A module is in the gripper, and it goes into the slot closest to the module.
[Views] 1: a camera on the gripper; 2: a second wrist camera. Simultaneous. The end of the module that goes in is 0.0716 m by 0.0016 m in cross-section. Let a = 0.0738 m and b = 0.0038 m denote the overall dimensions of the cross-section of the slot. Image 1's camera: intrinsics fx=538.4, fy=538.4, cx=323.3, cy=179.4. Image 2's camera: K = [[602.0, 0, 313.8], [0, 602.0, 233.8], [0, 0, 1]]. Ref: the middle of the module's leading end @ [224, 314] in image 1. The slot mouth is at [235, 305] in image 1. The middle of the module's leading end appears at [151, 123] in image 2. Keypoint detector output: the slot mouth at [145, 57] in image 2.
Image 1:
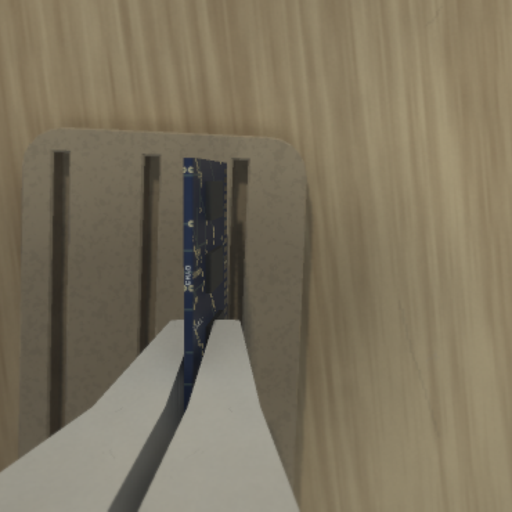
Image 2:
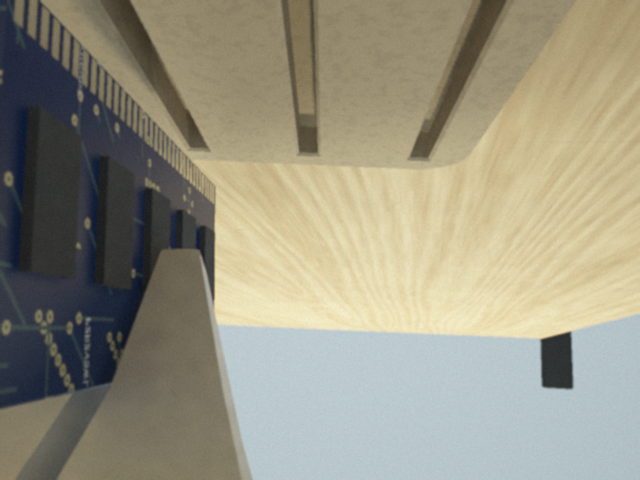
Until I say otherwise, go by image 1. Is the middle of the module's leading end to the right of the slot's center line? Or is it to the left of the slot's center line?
Left

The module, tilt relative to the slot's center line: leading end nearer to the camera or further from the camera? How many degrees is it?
Further, 2°

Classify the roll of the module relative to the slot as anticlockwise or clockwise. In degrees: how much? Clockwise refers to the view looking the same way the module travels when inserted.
Anticlockwise, 3°

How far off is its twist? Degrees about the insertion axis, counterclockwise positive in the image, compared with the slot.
+3

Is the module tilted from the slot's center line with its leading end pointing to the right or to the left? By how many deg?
Right, 5°

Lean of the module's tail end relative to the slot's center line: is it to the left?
Yes
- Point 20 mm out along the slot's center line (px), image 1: [226, 333]
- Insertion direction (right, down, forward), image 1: [-0.07, -0.06, 1.00]
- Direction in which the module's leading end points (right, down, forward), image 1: [0.00, 0.00, 1.00]
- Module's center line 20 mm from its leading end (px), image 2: [147, 269]
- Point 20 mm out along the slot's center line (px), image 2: [128, 196]
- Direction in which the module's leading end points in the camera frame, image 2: [-0.02, -0.99, 0.16]
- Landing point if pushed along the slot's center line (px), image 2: [158, 60]
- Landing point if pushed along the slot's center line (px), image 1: [228, 303]
